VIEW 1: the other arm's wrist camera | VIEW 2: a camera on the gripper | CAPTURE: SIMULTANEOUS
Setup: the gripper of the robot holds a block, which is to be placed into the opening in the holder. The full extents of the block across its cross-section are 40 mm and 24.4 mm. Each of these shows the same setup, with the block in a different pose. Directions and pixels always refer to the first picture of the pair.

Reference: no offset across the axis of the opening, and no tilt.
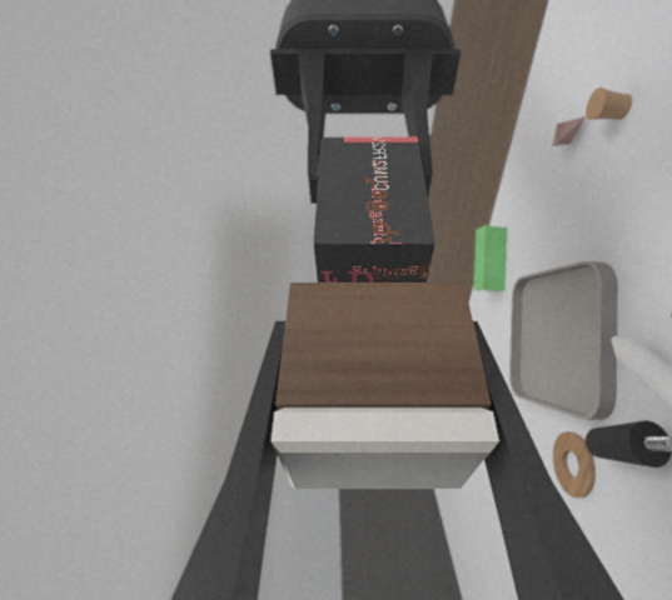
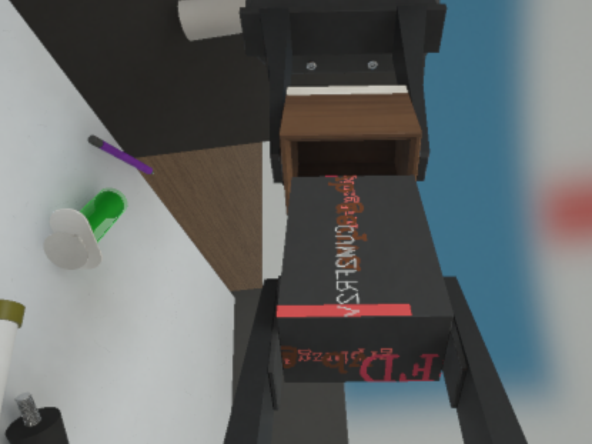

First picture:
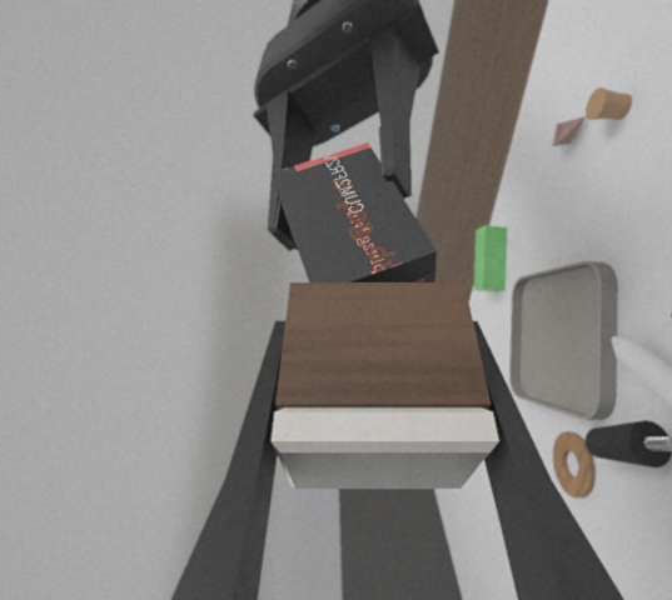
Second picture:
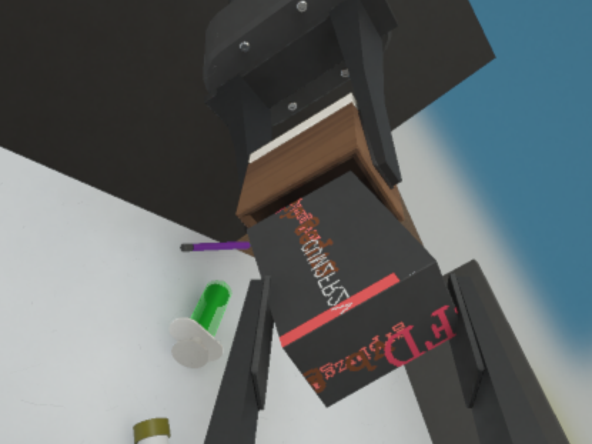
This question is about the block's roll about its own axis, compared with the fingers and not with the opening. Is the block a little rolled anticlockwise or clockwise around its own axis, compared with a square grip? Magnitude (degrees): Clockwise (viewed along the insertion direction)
Anticlockwise, 24 degrees

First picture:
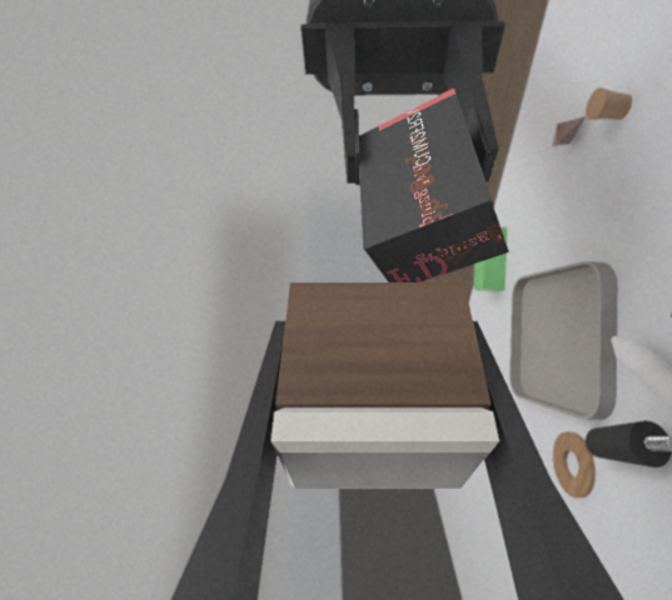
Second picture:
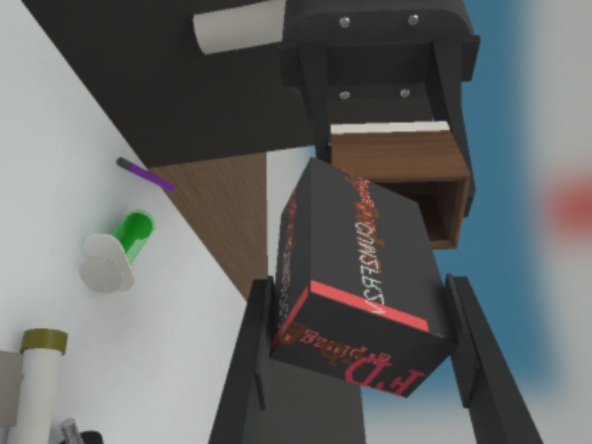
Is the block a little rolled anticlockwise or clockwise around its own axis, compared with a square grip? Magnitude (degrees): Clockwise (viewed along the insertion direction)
Clockwise, 27 degrees
